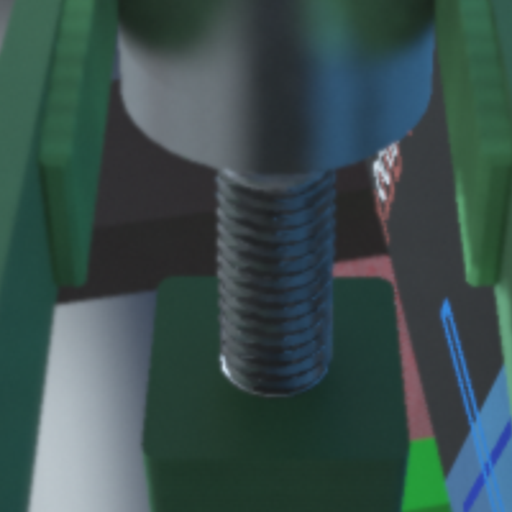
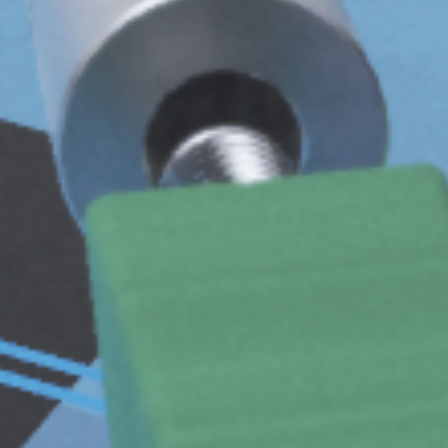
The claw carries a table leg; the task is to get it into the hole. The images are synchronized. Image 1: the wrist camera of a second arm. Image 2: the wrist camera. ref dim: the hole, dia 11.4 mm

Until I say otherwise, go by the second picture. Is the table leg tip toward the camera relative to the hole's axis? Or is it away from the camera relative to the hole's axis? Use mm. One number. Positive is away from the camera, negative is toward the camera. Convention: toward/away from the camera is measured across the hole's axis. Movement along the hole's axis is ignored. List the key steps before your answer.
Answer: The second picture: leading end at [227, 190], hole at [224, 149]
The first picture: leading end at [275, 149], hole at [276, 84]
Let g be the gap along the axis, d the offset away from the second picture's camera, and s the offset to the right in the second picture
s ≈ -0.7 mm
In the second picture it looks 2.7 mm out along the axis: 0.42 g + 0.91 d = 2.7
In the first picture it looks 5.3 mm out along the axis: 0.83 g + 0.12 d + 0.54 s = 5.3
Solving: g = 6.9 mm, d = -0.2 mm
Answer: -0.2
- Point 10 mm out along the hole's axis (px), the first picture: [276, 185]
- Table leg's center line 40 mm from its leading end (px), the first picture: [275, 498]
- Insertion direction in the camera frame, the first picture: [0.00, -0.89, -0.45]
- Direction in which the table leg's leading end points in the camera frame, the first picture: [0.00, -0.89, -0.45]
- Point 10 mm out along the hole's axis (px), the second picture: [244, 209]
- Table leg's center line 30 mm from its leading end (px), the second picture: [294, 399]
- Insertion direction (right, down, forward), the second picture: [-0.20, -0.62, 0.75]
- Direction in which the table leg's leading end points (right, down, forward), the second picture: [-0.20, -0.62, 0.75]
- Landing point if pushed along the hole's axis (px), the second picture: [215, 150]
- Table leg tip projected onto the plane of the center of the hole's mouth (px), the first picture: [275, 79]
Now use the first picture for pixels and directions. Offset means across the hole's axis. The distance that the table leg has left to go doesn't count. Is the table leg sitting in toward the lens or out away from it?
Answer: out
